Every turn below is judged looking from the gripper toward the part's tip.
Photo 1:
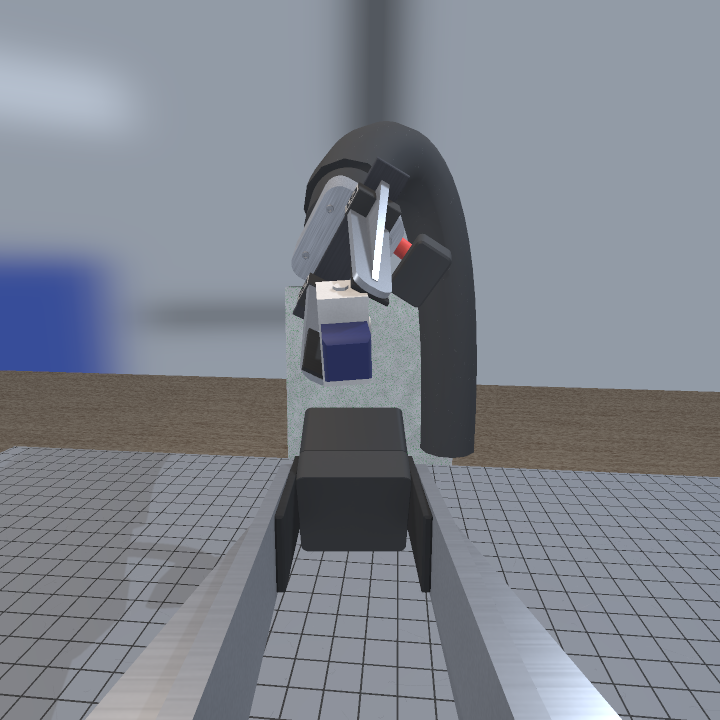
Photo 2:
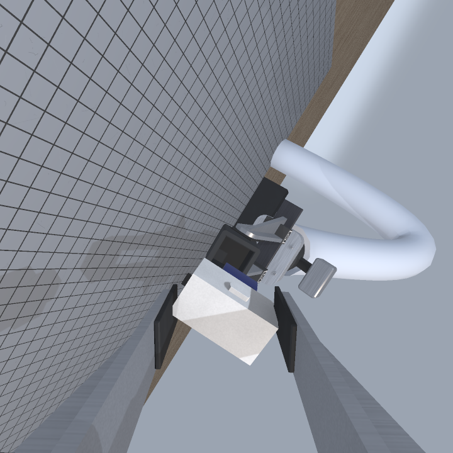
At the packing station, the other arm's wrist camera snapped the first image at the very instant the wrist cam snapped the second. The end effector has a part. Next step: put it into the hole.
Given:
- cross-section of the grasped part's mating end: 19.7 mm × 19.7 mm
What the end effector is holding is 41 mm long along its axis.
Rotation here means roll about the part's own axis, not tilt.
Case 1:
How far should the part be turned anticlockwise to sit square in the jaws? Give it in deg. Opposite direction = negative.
31.0

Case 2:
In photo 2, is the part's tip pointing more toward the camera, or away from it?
Away

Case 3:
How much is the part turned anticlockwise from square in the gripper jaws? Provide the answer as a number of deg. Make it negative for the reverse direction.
-31.0

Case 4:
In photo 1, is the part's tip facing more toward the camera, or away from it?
Toward
